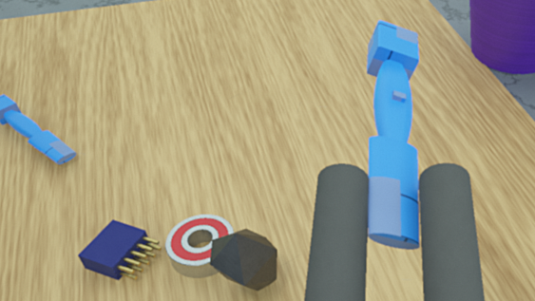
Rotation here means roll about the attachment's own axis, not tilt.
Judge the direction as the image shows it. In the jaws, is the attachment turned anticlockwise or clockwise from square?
clockwise

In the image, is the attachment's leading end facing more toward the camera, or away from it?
away

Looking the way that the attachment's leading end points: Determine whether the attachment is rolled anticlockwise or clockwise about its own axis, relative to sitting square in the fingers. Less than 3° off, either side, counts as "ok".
clockwise
